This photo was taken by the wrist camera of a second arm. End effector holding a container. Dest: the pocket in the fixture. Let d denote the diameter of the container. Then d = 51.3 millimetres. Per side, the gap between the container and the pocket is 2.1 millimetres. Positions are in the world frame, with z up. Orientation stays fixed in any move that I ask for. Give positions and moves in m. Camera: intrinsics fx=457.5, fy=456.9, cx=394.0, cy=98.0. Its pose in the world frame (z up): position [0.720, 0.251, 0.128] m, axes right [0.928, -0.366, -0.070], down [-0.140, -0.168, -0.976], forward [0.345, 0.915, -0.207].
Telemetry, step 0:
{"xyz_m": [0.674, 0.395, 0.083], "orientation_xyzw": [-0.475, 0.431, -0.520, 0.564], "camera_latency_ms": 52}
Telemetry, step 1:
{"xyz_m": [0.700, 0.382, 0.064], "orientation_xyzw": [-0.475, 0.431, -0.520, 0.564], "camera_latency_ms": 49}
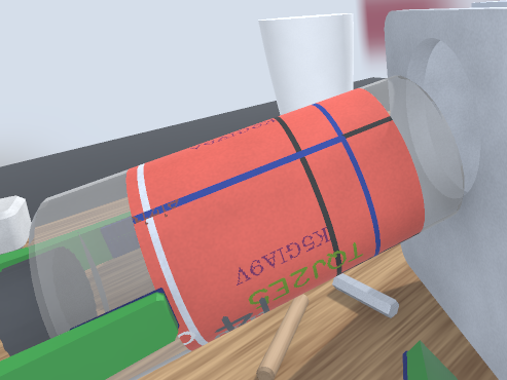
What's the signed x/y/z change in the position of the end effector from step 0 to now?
[0.026, -0.013, -0.019]
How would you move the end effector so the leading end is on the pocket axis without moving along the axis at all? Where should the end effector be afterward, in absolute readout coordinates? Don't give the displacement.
[0.700, 0.382, 0.072]
